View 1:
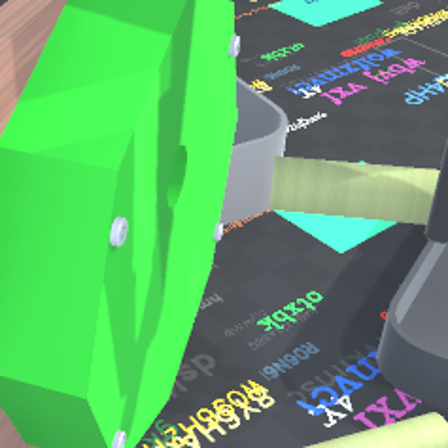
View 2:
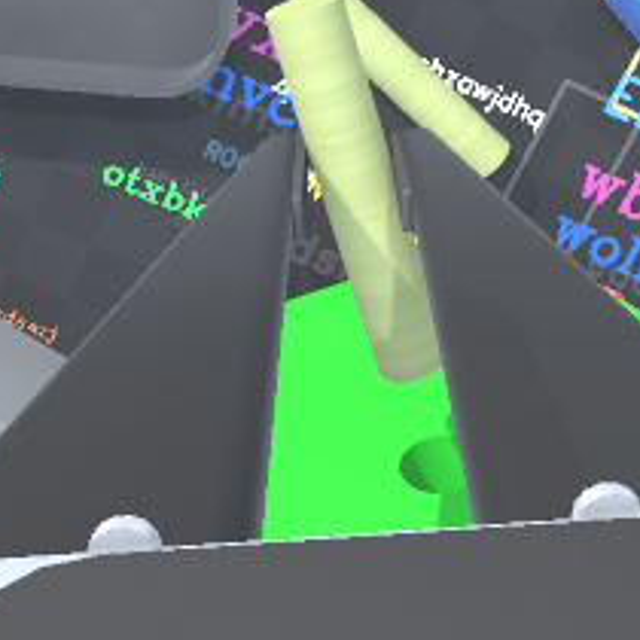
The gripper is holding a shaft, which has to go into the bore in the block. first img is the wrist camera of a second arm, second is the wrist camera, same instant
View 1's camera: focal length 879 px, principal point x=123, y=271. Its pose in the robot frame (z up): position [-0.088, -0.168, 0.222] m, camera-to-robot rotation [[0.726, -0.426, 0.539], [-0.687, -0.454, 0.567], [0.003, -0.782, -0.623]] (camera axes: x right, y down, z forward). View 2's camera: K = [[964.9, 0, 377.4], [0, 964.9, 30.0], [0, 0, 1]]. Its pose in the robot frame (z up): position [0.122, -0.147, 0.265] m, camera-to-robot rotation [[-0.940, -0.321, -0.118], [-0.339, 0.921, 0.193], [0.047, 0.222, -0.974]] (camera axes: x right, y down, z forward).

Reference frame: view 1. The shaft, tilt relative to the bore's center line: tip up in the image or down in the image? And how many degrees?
6° down
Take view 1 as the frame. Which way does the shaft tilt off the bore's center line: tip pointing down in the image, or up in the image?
down
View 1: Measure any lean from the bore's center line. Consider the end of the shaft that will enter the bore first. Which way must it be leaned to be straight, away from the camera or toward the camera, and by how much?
Away from the camera, 7°
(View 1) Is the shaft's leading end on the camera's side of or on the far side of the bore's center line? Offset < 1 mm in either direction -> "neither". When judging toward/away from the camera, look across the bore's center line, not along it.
far side
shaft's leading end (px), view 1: x=272, y=183
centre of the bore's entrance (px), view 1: x=177, y=176
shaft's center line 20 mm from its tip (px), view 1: x=350, y=190
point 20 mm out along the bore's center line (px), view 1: x=250, y=191
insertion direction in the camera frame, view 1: [-0.94, -0.21, 0.26]
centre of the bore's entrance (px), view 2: x=441, y=463
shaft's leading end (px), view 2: x=412, y=360
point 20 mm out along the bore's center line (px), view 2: x=431, y=375
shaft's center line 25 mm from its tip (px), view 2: x=377, y=247
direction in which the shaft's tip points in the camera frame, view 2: [0.27, 0.93, 0.24]
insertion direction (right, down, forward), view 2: [0.12, 0.97, 0.23]
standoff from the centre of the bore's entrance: 24.8 mm
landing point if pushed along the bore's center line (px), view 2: x=426, y=470
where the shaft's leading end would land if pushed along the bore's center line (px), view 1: x=181, y=165
